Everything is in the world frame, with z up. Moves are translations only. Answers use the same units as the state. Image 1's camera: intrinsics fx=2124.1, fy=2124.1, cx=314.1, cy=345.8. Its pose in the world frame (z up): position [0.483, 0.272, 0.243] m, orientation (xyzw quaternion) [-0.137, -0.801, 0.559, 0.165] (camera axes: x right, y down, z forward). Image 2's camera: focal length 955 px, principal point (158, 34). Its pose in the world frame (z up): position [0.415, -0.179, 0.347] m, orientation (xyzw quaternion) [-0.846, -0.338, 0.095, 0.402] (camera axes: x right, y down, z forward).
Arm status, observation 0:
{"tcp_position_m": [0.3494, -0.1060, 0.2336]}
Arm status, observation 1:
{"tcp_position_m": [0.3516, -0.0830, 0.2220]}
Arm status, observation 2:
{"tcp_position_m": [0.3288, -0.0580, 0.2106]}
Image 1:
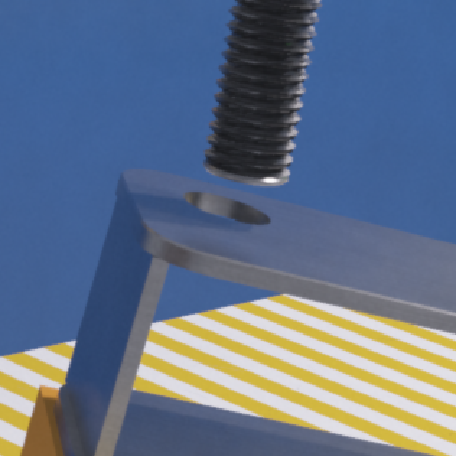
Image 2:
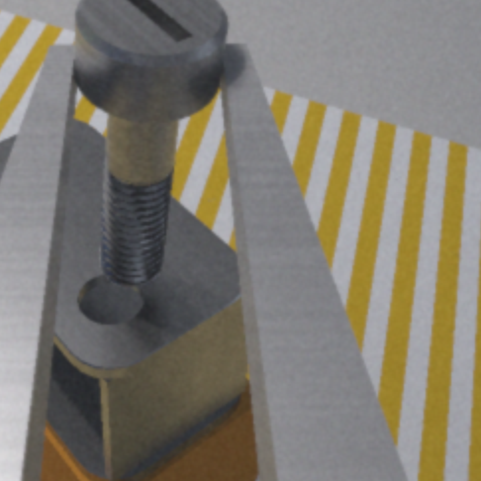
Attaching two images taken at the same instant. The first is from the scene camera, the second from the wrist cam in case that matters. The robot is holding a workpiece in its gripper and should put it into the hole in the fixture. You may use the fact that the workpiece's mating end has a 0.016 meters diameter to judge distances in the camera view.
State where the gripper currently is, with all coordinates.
[0.3288, -0.0580, 0.2106]
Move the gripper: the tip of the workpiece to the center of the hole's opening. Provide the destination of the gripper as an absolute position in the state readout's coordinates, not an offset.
[0.3288, -0.0644, 0.2024]
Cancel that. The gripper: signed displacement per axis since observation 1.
[-0.0228, 0.0250, -0.0114]
